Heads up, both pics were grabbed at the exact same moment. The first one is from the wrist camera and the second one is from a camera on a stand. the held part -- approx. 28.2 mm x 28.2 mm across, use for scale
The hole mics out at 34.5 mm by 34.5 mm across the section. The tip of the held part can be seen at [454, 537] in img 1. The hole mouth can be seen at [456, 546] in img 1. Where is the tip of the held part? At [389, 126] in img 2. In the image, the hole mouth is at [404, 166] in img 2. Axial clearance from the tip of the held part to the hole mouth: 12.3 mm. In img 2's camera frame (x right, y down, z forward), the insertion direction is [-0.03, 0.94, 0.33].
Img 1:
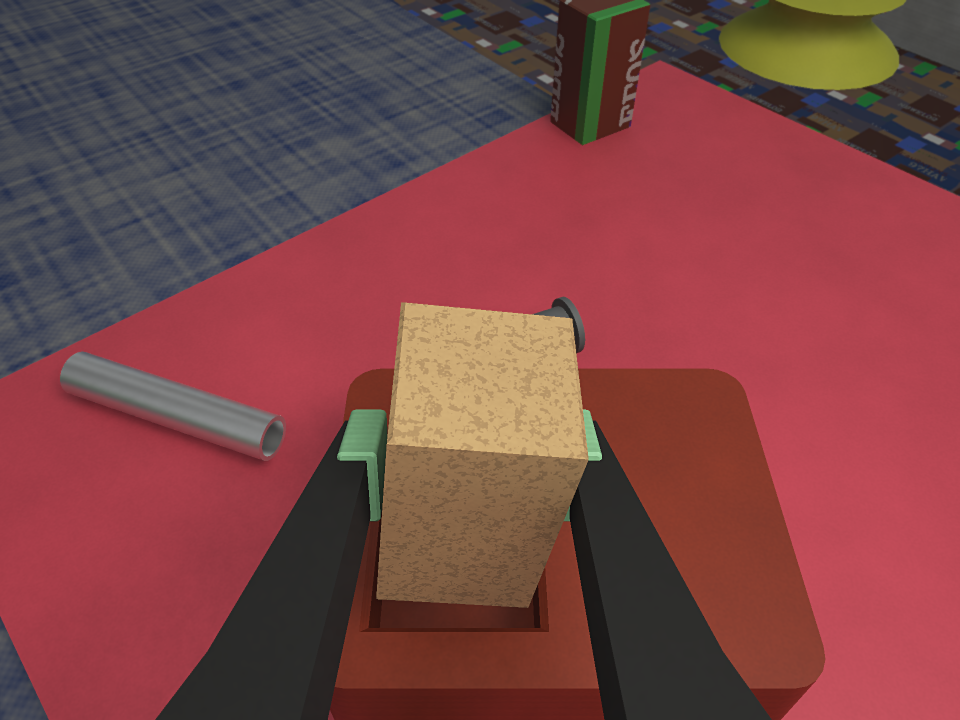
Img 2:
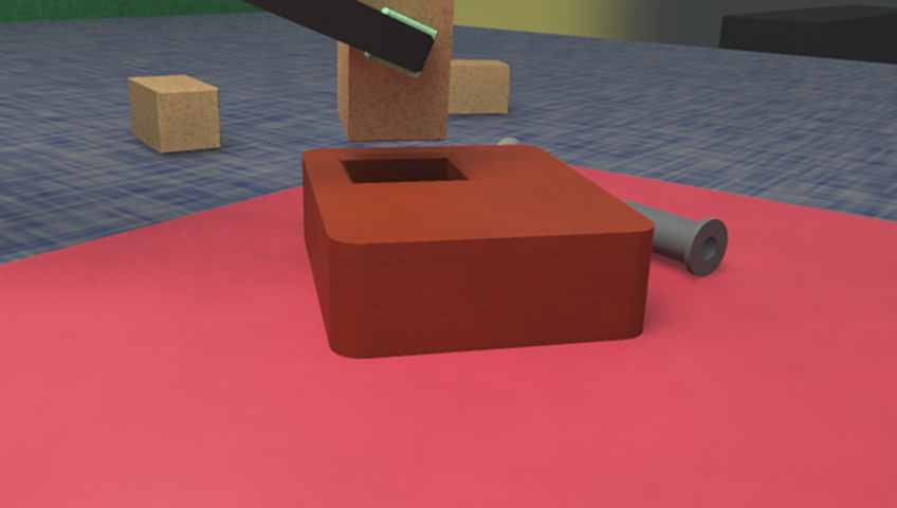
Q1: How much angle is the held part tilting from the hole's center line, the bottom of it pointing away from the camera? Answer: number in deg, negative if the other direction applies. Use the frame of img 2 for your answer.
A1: 7
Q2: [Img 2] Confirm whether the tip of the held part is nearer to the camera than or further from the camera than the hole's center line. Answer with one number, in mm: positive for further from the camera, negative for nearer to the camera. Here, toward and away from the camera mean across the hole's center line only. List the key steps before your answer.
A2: Img 2: bottom at [389, 126], hole at [404, 166]
Img 1: bottom at [454, 537], hole at [456, 546]
Let g be the gap along the axis, d the offset away from img 2's camera, and s the offset to the right in img 2
s ≈ -4.6 mm
In img 2 it looks 11.8 mm out along the axis: 0.97 g + 0.23 d = 11.8
In img 1 it looks -0.3 mm across the axis (right is positive): -0.97 d + 0.23 s = -0.3
Solving: g = 12.4 mm, d = -0.8 mm
Final answer: -0.8
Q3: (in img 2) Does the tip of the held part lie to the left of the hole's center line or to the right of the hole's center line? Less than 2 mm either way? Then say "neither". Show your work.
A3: Bottom at [389, 126], hole at [404, 166]
Gap along the axis ≈ 12.3 mm
Pushed straight in, it lands at [389, 166]
Its miss has a component of 15.3 px to the left
Scale that way ≈ 3.3 px/mm
Offset = 15.3 / 3.3 = 4.6 mm
Final answer: Left
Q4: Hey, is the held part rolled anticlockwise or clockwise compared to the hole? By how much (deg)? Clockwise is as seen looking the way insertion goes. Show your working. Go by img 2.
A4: Across its bottom, its midline runs from [344, 127] to [433, 126]
Matched to the hole, that would run from [344, 127] to [433, 126]
So it's rolled about 0°
Final answer: 0°
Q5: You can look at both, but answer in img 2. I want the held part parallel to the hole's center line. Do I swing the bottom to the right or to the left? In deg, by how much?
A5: 1° right
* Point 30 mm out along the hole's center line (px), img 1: [452, 466]
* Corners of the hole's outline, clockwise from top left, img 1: [382, 478], [532, 478], [540, 624], [367, 624]
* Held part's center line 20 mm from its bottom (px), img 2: [391, 60]
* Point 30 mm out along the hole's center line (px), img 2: [406, 66]
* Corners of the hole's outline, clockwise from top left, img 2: [341, 155], [447, 153], [473, 178], [355, 182]
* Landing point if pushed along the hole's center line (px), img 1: [455, 566]
